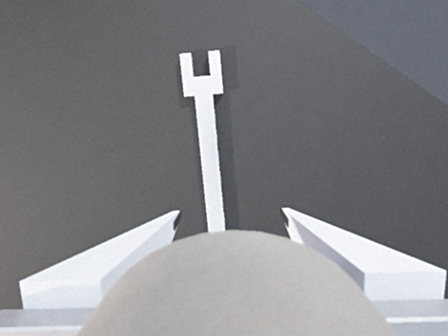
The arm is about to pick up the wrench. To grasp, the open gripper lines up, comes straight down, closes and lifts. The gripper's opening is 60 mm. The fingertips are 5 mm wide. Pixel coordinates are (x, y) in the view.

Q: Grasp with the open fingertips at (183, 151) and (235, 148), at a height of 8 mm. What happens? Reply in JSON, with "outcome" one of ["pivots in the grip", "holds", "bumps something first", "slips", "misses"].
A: {"outcome": "holds"}
